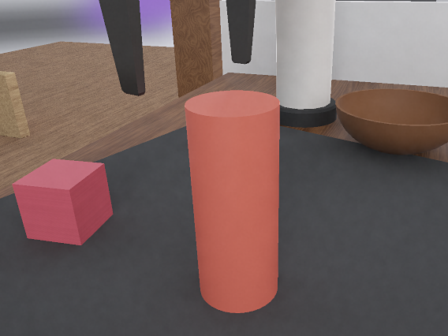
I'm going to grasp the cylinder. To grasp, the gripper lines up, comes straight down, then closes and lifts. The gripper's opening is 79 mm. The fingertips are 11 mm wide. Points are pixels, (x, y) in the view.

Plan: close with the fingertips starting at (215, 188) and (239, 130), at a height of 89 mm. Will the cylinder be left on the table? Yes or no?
No
